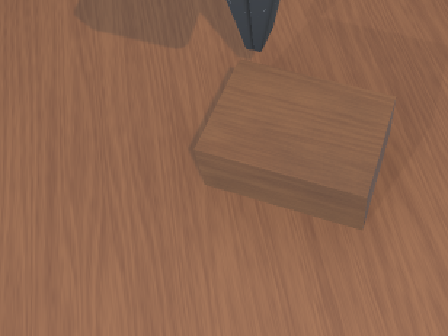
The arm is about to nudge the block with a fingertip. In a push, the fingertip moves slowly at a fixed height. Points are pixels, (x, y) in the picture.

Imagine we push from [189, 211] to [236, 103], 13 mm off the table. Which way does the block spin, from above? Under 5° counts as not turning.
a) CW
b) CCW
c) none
a
